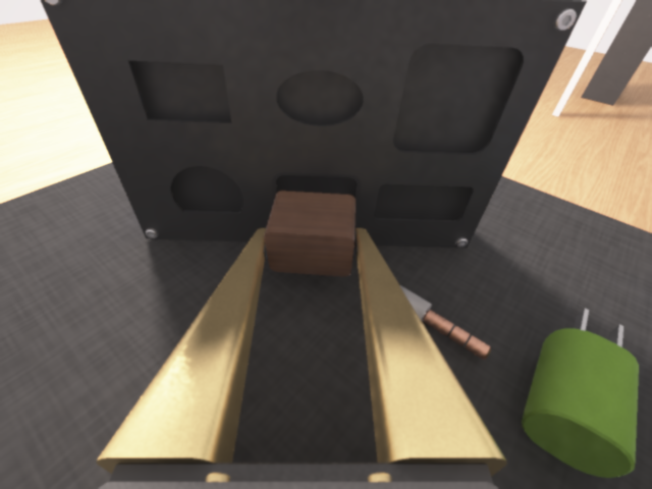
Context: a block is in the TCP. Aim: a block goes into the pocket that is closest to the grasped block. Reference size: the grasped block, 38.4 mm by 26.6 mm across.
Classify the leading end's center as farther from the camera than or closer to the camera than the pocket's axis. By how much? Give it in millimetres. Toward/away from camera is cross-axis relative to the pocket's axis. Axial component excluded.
farther, 2.0 mm
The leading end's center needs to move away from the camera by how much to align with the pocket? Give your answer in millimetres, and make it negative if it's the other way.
-2.0
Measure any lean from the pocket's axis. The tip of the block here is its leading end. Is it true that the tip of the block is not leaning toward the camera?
No
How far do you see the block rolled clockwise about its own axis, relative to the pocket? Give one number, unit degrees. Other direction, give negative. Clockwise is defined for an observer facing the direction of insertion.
-2
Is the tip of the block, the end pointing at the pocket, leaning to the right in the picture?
Yes
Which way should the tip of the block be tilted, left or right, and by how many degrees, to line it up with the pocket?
Left, 6 degrees
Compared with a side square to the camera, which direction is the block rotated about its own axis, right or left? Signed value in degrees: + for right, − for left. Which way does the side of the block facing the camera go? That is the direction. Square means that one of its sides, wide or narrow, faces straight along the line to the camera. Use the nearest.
-8
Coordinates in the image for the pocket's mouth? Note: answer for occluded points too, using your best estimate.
[316, 200]
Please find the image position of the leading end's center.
[315, 213]
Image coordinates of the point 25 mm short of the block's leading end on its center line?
[310, 250]
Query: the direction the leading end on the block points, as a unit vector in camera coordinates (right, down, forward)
[0.09, -0.72, 0.69]
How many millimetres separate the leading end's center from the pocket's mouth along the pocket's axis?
8.4 mm
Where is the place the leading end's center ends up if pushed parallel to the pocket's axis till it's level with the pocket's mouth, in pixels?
[316, 203]
